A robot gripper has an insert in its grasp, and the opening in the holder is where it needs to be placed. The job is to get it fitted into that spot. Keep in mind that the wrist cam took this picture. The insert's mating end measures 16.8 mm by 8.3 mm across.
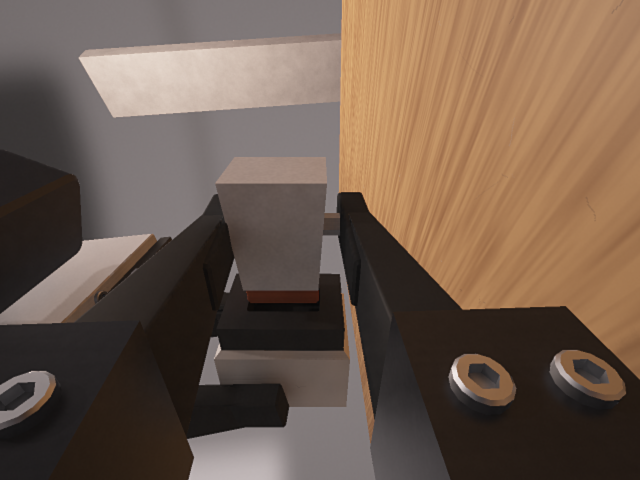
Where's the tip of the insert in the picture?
(284, 292)
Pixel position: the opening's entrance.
(284, 298)
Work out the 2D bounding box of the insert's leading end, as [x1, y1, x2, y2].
[249, 282, 317, 303]
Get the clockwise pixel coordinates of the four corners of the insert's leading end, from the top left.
(255, 282), (317, 282), (316, 303), (249, 303)
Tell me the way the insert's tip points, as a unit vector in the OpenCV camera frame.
[0.00, 0.85, 0.52]
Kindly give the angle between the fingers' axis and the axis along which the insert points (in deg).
90
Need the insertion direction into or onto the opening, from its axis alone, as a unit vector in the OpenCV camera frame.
[0.00, 0.85, 0.52]
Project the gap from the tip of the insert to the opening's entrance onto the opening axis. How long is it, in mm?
2 mm
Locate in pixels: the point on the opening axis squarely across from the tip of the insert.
(284, 292)
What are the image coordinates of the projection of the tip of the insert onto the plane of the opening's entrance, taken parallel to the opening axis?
(285, 298)
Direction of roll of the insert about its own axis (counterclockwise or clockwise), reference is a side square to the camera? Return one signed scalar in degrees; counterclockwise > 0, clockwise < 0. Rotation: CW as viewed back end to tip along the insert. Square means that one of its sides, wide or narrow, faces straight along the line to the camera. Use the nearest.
-8
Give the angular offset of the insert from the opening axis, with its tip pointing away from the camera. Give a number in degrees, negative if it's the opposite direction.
0
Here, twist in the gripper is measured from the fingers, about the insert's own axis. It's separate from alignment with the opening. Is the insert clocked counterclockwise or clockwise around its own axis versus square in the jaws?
clockwise
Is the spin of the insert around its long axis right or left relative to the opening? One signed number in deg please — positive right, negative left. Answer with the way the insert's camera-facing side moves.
0
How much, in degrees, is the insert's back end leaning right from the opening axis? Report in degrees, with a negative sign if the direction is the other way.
0
